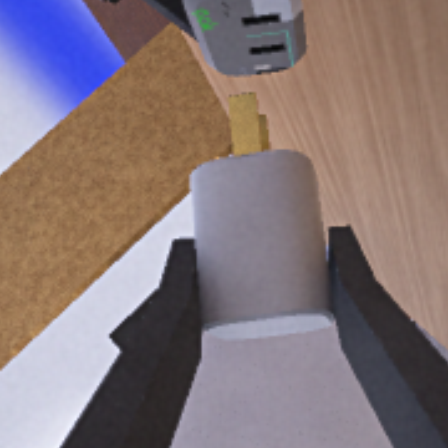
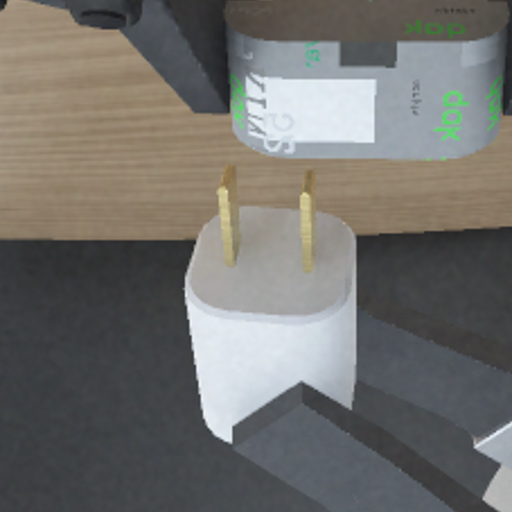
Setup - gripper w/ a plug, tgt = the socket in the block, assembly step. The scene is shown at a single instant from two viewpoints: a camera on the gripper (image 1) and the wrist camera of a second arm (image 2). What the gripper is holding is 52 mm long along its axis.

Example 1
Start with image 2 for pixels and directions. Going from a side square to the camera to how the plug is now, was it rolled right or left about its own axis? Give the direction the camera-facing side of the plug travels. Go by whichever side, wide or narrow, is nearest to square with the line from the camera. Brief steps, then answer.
Across its tip, its midline runs from (221, 175) to (312, 181)
Square to the camera, that would run from (220, 181) to (312, 176)
So it's rolled about 12° left
So: left

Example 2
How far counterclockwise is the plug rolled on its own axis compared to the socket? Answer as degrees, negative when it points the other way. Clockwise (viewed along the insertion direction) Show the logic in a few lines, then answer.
Across its tip, its midline runs from (221, 175) to (312, 181)
Matched to the socket, that would run from (221, 177) to (312, 179)
So it's rolled about 4° counterclockwise
So: 4

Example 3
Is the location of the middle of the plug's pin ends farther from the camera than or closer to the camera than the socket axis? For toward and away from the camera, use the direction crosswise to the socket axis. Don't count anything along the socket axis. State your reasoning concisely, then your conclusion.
Image 2: tip at (266, 178), socket at (366, 108)
Image 1: tip at (247, 106), socket at (264, 35)
Let g be the gap along the axis, d the offset away from image 2's camera, and s the offset to the right in image 2
s ≈ -15.7 mm
In image 2 it looks 11.1 mm out along the axis: 0.83 g - 0.56 d - 0.03 s = 11.1
In image 1 it looks -5.5 mm across the axis (right is positive): 1.0 d = -5.5
Solving: g = 9.1 mm, d = -5.5 mm
So: closer

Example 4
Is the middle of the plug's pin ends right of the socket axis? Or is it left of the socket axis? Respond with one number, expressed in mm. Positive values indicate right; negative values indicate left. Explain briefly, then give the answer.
Tip at (266, 178), socket at (366, 108)
Gap along the axis ≈ 9.0 mm
Pushed straight in, it lands at (264, 131)
Its miss has a component of 103.5 px left
Scale that way ≈ 6.61 px/mm
Offset = 103.5 / 6.61 = 15.7 mm
So: -15.7

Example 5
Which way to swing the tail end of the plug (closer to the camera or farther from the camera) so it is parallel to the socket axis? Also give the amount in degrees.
closer, 1 deg

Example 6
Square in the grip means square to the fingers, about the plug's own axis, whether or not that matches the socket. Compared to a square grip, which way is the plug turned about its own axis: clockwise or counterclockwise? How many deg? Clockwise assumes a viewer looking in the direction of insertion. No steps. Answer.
counterclockwise, 10 deg
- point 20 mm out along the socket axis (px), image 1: (272, 119)
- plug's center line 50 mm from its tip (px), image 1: (269, 317)
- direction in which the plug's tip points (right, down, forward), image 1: [-0.10, -0.96, 0.28]
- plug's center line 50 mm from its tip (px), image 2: (280, 385)
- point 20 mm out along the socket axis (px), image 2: (365, 208)
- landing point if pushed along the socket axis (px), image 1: (244, 71)

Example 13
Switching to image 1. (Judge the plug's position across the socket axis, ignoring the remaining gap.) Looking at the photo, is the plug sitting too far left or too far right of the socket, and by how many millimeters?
Too far left, 5.2 mm

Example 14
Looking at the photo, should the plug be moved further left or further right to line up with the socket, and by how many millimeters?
Further right, 5.2 mm

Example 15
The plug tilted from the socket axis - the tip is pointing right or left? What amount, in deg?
left, 1 deg

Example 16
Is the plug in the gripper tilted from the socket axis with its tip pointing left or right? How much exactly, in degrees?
left, 1 deg
